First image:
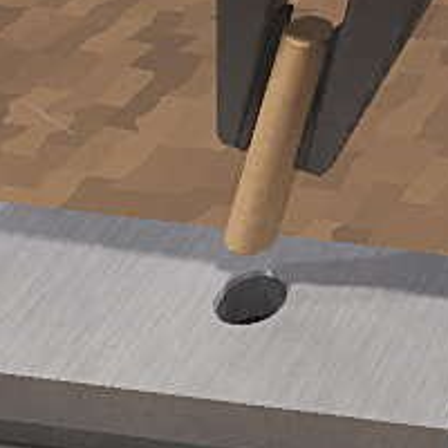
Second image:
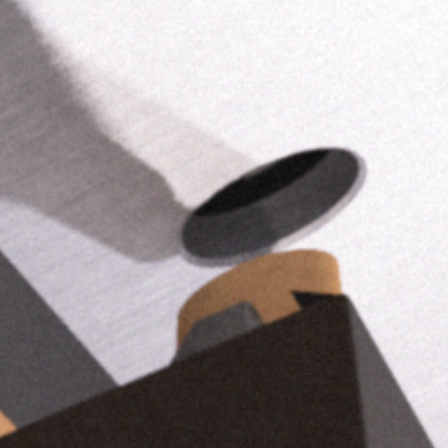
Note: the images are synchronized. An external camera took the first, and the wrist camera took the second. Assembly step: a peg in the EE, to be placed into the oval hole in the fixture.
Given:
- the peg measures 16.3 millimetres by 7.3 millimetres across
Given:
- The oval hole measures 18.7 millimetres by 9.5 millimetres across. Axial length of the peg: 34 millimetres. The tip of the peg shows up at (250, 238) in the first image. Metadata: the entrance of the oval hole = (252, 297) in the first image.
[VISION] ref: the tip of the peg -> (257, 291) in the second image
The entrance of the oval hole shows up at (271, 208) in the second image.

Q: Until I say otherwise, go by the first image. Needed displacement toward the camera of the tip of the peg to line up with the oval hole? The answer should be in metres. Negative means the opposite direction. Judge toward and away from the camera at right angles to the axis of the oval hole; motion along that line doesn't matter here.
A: 0.0044
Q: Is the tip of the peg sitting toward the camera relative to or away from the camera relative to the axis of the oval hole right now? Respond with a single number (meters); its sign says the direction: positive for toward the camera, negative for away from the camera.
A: -0.0044
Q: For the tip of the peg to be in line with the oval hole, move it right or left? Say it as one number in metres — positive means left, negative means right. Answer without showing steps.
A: -0.0004
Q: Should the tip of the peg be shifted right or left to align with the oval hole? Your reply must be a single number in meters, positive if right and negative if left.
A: 0.0004
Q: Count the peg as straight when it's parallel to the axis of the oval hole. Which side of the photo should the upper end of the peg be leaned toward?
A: The left.
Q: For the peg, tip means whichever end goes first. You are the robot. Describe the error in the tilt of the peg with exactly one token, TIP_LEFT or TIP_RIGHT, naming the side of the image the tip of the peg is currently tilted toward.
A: TIP_LEFT
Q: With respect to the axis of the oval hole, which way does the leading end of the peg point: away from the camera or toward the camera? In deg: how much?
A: Toward, 2 deg
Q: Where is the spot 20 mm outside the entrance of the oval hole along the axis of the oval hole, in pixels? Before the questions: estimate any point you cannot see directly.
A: (253, 174)
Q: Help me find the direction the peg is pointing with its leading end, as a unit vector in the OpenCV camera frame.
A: [-0.29, 0.92, 0.27]
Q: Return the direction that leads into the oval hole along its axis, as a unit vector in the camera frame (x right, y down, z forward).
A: [-0.05, 0.93, 0.35]
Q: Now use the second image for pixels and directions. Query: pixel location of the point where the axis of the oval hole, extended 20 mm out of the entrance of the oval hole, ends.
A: (323, 355)
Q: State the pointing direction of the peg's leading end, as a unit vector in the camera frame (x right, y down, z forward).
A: [0.00, -0.56, 0.83]
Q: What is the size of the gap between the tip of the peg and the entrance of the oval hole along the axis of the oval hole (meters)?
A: 0.0077 m
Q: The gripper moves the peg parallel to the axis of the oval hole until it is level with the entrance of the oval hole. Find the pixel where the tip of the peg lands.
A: (239, 238)
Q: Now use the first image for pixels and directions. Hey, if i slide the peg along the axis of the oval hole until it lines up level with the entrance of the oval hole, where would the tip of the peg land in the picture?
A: (249, 284)
